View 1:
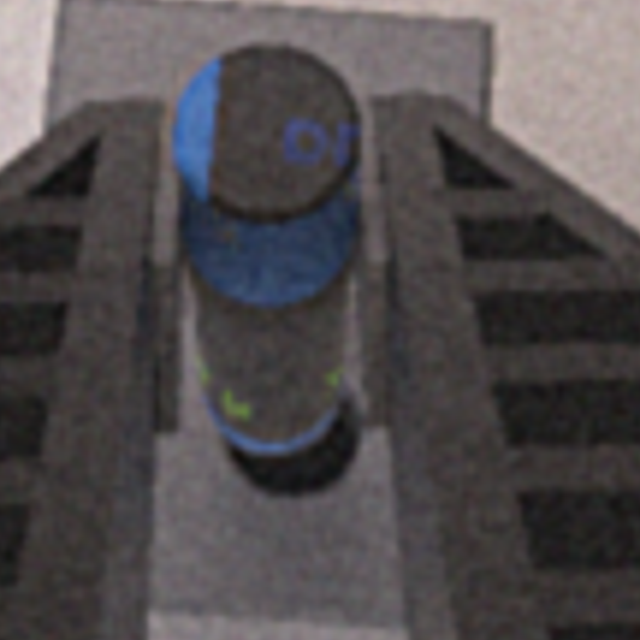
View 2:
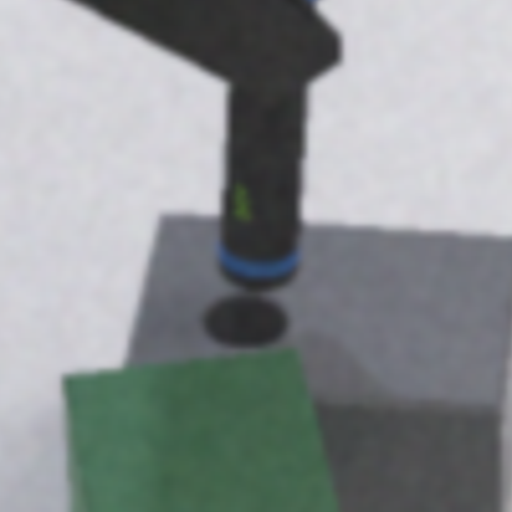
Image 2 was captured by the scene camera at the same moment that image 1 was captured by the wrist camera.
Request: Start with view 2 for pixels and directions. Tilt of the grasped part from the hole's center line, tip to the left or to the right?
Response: left
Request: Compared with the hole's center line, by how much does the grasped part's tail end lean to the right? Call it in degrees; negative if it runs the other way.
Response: 4
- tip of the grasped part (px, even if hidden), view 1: (272, 389)
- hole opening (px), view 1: (294, 424)
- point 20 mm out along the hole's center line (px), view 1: (295, 381)
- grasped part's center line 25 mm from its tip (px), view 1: (270, 305)
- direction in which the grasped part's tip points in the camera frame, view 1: [-0.02, 0.44, 0.90]
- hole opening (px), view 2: (246, 320)
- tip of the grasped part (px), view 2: (258, 269)
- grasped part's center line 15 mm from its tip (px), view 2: (263, 179)
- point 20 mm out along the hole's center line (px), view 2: (243, 200)
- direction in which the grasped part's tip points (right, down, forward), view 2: [-0.11, 0.77, 0.62]
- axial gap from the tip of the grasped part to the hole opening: 7 mm
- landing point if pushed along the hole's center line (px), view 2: (258, 312)
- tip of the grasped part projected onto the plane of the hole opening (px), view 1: (272, 404)
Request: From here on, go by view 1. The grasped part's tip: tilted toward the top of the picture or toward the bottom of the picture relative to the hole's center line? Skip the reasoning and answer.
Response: down
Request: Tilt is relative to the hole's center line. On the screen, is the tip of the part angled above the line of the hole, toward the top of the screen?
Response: No
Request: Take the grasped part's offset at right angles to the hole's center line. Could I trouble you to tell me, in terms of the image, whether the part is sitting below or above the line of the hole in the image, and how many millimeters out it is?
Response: Above, 2 mm
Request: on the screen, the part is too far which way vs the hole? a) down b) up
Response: b
